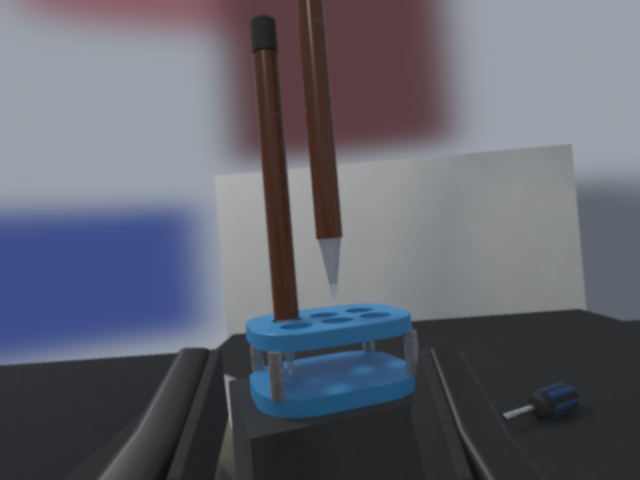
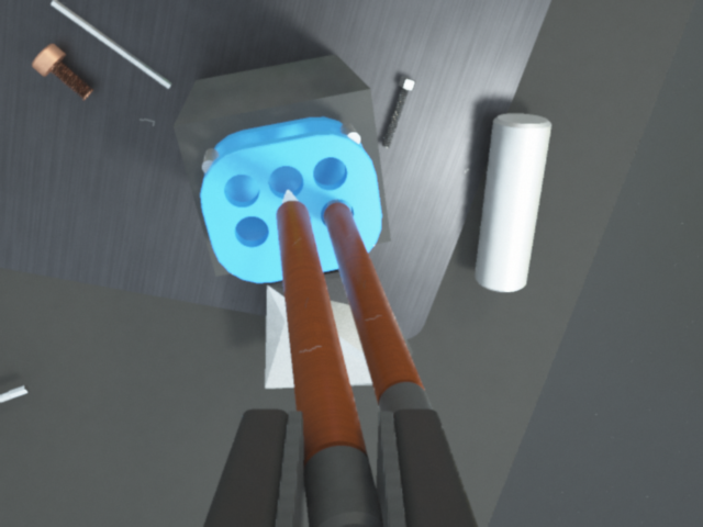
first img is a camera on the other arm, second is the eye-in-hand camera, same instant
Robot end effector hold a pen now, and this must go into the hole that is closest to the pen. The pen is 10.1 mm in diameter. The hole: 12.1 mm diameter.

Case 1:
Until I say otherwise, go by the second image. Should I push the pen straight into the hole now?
Yes. It's lined up and straight, so push it straight in.
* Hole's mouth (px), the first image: (337, 320)
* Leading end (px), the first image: (334, 298)
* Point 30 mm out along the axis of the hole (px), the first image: (330, 239)
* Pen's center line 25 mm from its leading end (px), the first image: (329, 232)
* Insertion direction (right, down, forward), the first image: [0.08, 1.00, -0.01]
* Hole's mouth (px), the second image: (286, 182)
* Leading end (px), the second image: (288, 191)
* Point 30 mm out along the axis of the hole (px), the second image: (291, 213)
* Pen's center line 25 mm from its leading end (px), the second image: (292, 218)
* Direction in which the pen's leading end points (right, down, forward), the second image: [-0.13, -0.42, 0.90]
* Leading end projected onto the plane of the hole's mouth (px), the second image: (286, 184)
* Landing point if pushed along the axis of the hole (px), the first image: (336, 320)
